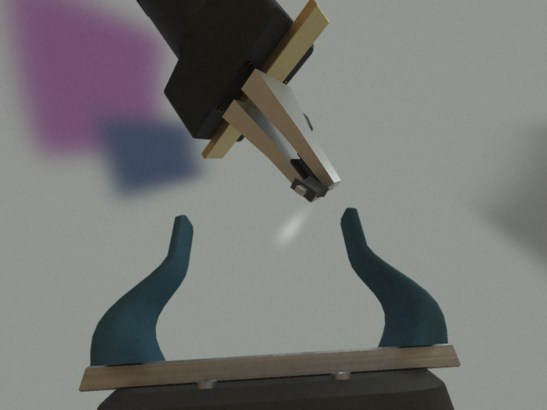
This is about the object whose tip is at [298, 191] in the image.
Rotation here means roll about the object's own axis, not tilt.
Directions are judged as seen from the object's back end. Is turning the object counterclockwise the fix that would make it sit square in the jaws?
yes
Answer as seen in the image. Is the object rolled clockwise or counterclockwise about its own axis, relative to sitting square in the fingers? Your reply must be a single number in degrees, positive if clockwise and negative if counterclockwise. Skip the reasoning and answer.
-21
